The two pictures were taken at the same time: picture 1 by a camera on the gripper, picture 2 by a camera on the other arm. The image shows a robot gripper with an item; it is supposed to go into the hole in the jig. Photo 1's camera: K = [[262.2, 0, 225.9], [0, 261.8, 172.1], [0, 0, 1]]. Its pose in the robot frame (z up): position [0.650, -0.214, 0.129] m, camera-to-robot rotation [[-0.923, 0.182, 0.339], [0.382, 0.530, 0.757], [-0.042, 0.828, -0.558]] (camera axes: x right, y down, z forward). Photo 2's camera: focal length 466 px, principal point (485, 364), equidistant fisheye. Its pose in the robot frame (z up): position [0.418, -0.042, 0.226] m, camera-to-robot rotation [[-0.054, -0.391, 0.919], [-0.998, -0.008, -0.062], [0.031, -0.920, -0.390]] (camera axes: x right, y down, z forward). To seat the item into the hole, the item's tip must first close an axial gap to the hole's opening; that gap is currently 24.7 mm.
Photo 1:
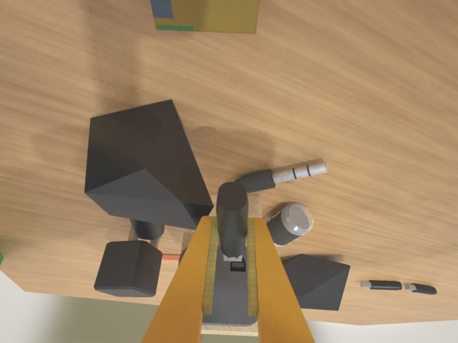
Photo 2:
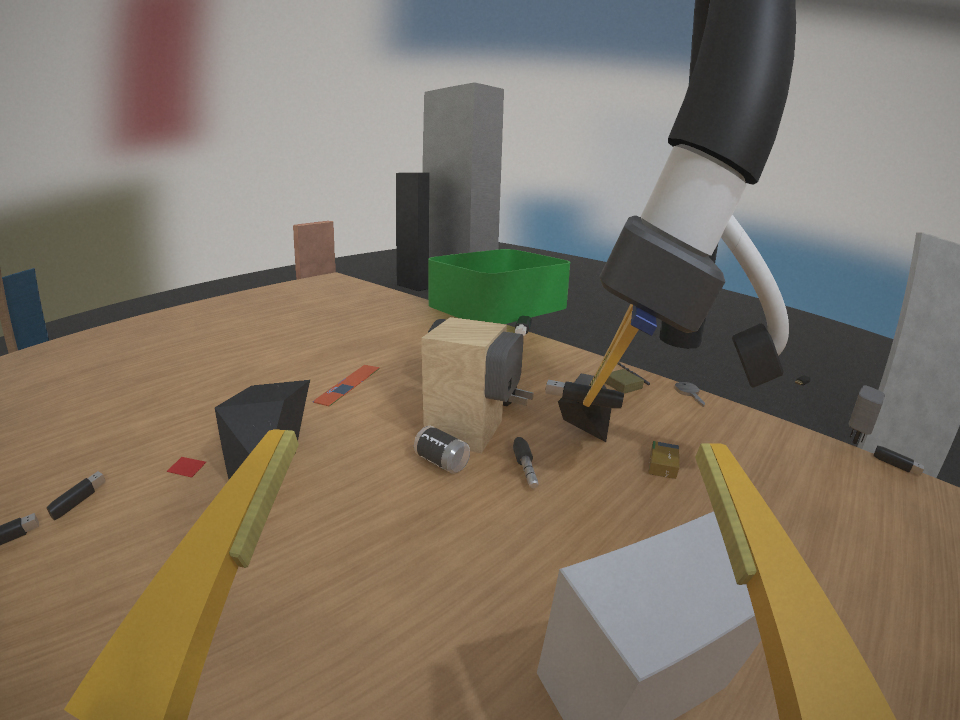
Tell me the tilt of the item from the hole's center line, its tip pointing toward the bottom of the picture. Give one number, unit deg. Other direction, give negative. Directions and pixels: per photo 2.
-1
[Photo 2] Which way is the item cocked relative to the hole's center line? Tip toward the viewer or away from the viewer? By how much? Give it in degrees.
1° toward
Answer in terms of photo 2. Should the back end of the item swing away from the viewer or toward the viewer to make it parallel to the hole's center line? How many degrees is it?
1° toward
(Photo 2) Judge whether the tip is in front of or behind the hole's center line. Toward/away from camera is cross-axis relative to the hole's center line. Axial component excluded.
behind
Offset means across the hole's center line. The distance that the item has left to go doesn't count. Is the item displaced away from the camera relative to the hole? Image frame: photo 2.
Yes
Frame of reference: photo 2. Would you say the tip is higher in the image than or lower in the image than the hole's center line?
higher
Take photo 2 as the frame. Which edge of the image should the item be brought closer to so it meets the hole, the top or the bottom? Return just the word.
bottom
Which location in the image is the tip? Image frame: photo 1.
(233, 253)
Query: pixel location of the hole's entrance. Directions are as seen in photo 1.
(238, 264)
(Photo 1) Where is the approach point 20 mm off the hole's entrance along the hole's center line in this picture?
(238, 252)
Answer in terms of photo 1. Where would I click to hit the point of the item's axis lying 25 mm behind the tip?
(232, 231)
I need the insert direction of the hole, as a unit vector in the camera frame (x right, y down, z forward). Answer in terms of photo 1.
[0.02, 0.56, 0.83]
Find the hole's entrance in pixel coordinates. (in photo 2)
(509, 384)
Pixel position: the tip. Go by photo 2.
(546, 386)
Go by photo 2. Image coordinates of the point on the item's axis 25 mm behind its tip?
(583, 393)
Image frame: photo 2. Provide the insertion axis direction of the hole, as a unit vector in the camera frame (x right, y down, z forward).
[-0.95, -0.15, 0.28]
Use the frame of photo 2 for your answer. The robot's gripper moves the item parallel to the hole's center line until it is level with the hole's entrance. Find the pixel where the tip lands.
(511, 380)
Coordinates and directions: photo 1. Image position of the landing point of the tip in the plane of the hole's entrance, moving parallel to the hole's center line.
(232, 267)
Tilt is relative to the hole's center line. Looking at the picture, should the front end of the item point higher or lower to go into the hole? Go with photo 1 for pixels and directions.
higher
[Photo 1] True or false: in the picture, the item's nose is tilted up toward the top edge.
False
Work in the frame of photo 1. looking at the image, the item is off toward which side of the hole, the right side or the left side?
the left side
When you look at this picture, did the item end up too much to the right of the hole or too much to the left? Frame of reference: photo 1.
left
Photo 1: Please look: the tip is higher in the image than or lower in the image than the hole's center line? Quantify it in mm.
1.6 mm lower
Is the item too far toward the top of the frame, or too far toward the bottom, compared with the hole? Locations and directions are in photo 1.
Too far toward the bottom
